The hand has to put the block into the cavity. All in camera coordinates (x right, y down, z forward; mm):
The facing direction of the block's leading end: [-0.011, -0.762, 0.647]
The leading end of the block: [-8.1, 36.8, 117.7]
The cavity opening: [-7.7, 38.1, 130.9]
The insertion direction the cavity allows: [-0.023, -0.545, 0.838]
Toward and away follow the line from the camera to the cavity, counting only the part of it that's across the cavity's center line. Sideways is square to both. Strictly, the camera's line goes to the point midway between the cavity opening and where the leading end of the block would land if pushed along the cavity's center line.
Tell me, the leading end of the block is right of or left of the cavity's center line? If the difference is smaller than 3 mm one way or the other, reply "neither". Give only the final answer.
neither
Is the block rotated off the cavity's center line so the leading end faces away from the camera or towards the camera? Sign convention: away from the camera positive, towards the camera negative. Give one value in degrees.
-17
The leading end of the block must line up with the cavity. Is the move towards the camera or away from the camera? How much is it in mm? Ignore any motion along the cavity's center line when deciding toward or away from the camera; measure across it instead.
Away, 8.3 mm
